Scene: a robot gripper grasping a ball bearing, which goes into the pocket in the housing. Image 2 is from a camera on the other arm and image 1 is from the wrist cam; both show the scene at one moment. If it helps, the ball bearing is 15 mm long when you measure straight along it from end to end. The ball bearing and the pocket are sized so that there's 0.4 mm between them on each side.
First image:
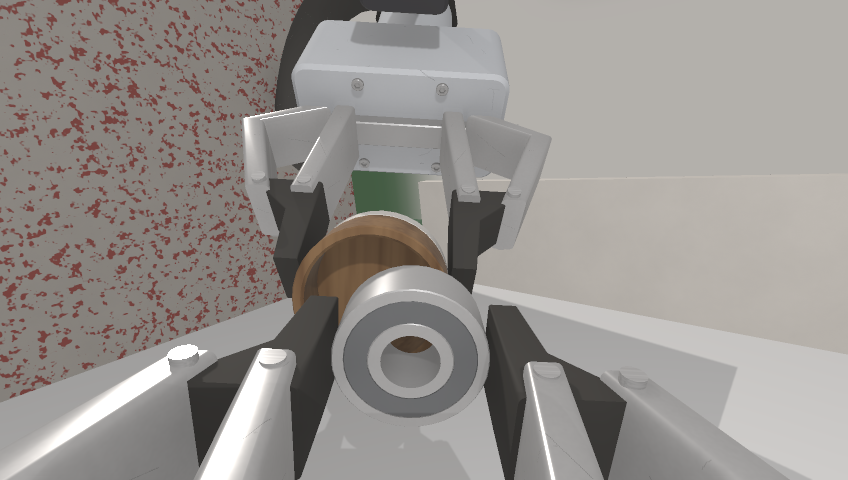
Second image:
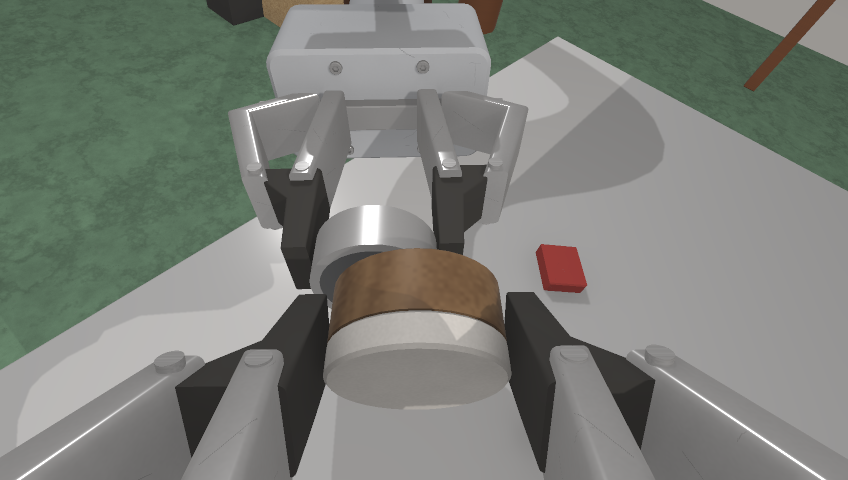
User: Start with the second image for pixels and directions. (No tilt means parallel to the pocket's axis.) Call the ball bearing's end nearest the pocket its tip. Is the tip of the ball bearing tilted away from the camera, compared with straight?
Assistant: No
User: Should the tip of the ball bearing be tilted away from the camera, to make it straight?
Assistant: Yes
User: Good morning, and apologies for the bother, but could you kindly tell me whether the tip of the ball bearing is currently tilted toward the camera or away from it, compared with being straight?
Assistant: Toward
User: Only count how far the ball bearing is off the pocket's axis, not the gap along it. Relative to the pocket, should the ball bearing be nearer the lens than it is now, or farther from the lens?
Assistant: Nearer
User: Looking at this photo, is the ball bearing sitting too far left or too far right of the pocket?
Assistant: It's sitting too far left.
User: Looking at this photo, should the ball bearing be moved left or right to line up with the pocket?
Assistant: It should be moved right.
